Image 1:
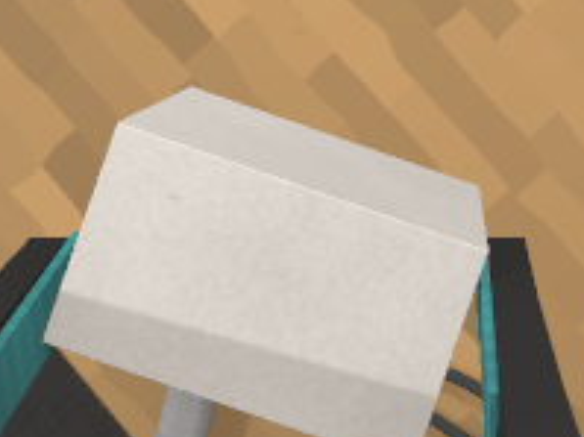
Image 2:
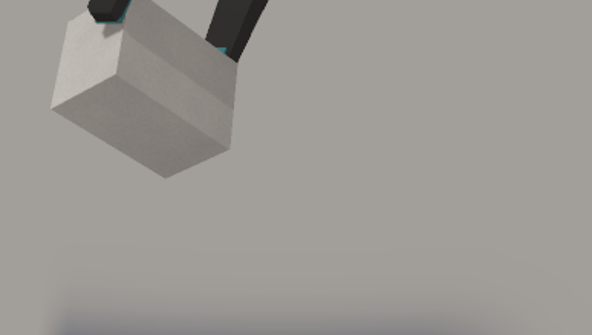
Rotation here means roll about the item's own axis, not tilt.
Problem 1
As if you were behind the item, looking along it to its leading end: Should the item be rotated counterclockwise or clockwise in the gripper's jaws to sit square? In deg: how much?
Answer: 19 degrees counterclockwise

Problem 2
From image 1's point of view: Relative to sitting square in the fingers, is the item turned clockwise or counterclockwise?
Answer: Clockwise

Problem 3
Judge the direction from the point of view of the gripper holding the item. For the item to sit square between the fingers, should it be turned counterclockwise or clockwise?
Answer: Counterclockwise

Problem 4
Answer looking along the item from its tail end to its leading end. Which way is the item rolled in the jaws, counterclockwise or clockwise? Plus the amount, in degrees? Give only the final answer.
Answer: 19 degrees clockwise

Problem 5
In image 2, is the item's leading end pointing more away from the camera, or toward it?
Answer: Toward
